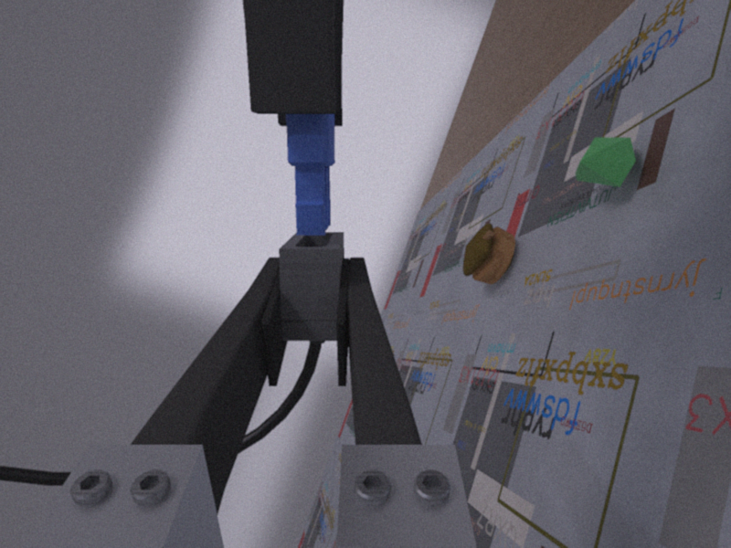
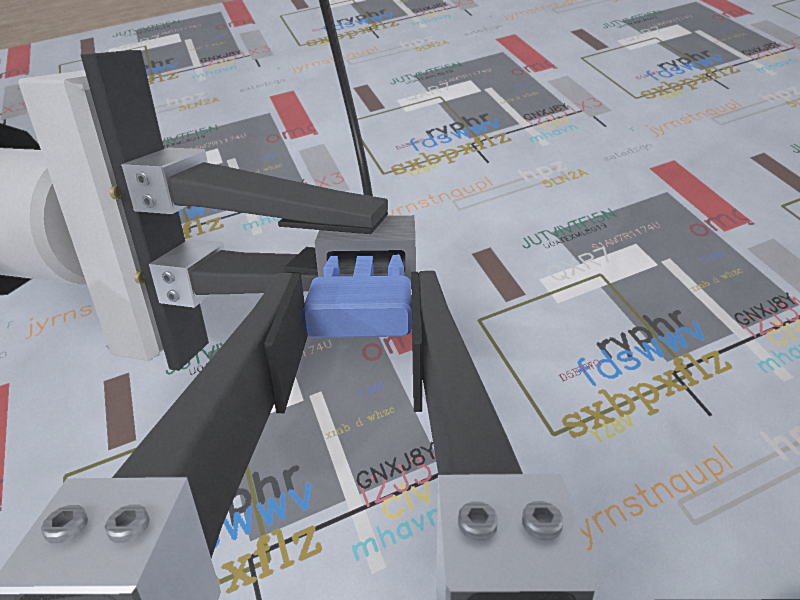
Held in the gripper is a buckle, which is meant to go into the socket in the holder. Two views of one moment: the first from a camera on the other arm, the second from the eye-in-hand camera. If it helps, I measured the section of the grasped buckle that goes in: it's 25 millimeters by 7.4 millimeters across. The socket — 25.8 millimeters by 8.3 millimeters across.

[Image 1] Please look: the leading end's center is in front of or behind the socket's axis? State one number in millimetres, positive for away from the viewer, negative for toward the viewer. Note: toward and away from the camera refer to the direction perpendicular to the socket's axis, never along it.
0.0
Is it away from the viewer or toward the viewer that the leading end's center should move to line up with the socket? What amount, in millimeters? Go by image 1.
0.0 mm
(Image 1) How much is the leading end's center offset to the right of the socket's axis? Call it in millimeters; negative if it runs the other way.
0.0
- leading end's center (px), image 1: (314, 229)
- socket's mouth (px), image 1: (315, 239)
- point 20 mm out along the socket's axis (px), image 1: (313, 166)
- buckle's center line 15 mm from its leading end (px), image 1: (313, 175)
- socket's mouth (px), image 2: (366, 262)
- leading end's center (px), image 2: (365, 265)
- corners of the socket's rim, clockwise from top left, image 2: (325, 251), (405, 249), (405, 272), (328, 274)
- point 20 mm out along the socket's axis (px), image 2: (361, 290)
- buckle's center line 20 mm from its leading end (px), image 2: (361, 294)
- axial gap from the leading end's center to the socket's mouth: 2.8 mm
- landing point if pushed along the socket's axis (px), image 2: (366, 262)
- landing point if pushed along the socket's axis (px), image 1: (315, 239)
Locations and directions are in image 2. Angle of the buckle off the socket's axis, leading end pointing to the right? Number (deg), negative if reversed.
0
